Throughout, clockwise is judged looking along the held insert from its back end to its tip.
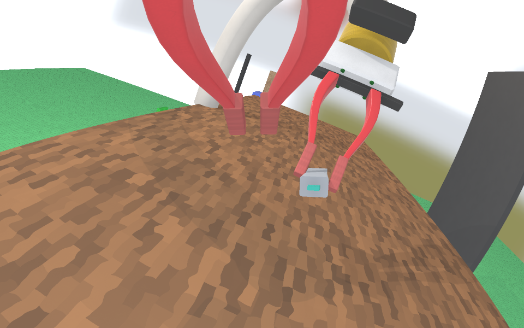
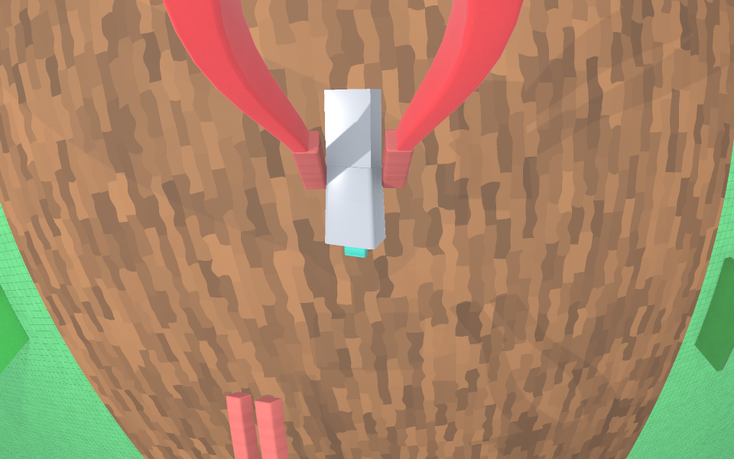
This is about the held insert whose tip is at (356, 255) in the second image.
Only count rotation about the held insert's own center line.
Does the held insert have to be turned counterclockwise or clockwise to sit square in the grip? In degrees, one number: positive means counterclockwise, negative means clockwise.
21
